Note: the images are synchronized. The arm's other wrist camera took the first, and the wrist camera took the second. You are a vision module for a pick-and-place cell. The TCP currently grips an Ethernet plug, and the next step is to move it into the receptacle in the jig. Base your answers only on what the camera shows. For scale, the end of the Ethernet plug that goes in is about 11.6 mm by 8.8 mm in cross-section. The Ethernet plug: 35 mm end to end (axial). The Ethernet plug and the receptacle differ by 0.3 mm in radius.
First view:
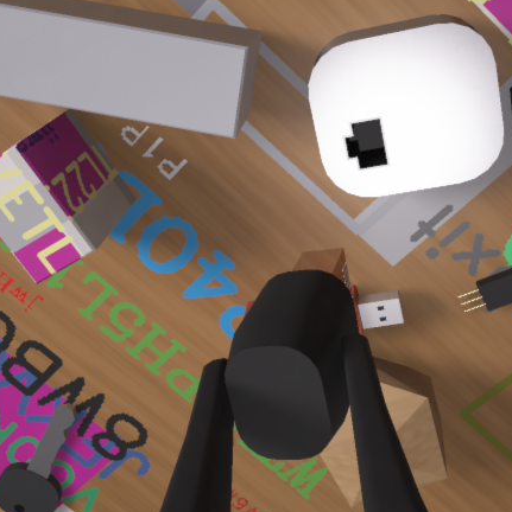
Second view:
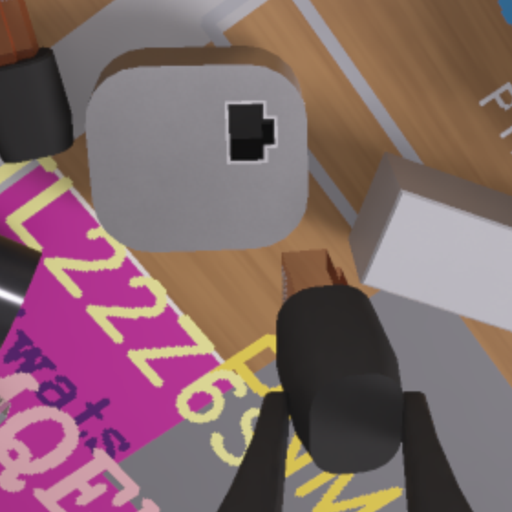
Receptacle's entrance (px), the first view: [369, 144]
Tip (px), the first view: [329, 283]
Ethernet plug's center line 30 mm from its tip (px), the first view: [287, 381]
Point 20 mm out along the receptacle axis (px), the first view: [370, 170]
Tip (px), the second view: [303, 284]
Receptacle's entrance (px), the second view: [246, 132]
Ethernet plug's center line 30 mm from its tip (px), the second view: [347, 401]
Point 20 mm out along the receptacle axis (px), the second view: [248, 164]
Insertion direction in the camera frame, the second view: [-0.10, -0.42, 0.90]
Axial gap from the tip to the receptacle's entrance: 73.3 mm
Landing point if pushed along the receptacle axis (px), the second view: [279, 134]
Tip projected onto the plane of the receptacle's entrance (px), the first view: [342, 146]

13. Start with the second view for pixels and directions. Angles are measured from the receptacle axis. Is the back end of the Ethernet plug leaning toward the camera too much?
No

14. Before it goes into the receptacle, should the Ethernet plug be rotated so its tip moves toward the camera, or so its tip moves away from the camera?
It should be rotated so its tip moves away from the camera.

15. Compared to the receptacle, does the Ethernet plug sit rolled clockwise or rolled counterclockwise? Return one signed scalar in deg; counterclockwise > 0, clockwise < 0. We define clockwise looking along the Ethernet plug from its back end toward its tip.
0.0

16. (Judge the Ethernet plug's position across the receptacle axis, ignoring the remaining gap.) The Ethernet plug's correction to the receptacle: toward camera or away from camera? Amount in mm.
Toward camera, 1.2 mm.

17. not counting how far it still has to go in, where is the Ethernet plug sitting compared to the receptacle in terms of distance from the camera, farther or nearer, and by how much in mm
farther, 1.2 mm

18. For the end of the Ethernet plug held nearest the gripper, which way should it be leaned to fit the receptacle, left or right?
left

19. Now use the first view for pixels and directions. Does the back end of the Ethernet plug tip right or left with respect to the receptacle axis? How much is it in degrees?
Left, 7.6 degrees

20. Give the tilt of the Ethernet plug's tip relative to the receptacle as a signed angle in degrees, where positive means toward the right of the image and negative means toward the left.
+7.6°

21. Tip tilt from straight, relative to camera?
3.6° away from the camera.
